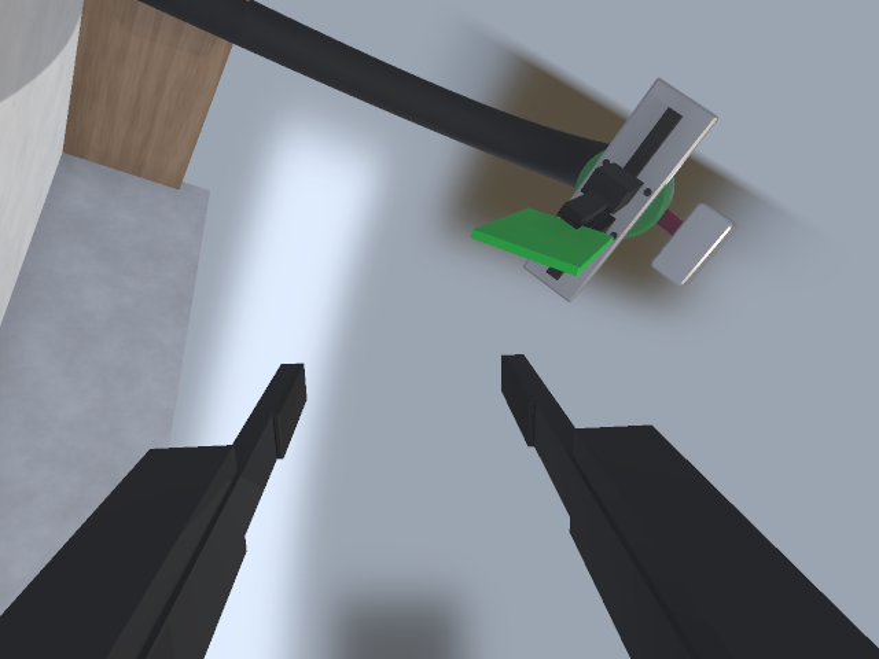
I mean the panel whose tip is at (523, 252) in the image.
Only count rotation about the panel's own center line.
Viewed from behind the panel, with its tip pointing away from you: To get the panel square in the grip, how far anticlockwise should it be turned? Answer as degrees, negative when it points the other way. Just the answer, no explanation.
18
